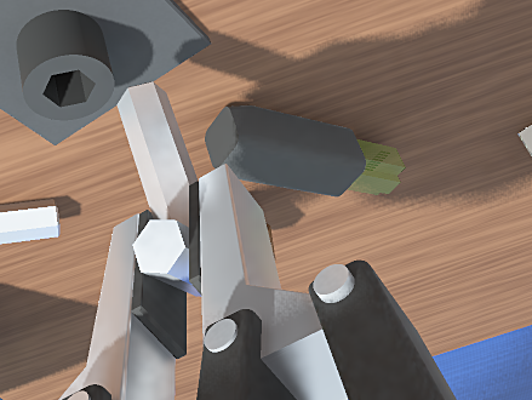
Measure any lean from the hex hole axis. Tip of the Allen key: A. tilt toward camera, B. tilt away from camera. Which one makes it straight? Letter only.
B
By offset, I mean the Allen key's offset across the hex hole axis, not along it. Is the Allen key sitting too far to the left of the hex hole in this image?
No
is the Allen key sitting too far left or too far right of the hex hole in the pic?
too far right
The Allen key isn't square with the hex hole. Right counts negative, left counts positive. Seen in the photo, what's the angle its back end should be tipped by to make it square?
4°
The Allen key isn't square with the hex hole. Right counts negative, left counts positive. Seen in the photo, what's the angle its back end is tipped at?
-4°
